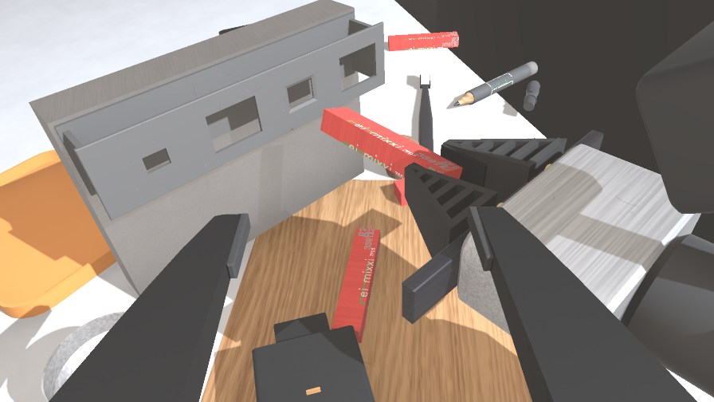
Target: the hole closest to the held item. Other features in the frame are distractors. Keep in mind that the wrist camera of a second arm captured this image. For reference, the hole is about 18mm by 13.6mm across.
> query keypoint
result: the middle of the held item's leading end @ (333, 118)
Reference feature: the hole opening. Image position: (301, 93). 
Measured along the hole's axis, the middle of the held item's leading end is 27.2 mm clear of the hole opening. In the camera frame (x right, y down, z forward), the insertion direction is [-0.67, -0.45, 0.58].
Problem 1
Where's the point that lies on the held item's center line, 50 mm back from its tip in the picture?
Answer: (396, 153)

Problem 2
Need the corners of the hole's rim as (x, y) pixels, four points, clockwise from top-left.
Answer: (287, 89), (312, 78), (314, 98), (291, 109)

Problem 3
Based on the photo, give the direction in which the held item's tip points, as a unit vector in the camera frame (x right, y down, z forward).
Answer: [-0.67, -0.45, 0.58]

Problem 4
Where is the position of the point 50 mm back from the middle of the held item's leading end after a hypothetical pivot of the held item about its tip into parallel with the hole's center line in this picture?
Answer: (396, 152)

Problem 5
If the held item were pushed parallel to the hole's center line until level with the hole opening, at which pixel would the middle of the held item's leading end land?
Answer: (303, 102)

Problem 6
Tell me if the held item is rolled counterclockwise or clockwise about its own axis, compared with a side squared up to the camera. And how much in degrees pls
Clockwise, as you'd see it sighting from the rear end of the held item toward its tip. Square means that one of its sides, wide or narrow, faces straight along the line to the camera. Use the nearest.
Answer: counterclockwise, 24°

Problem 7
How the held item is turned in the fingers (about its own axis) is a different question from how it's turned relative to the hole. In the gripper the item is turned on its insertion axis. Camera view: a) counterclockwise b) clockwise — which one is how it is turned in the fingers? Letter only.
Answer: b

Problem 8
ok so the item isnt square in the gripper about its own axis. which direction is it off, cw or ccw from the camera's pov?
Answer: cw

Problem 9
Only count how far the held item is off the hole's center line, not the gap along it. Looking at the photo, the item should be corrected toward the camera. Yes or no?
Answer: Yes

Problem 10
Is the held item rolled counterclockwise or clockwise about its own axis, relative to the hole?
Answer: clockwise

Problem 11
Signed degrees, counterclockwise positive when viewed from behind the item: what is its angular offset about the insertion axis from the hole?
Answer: -20
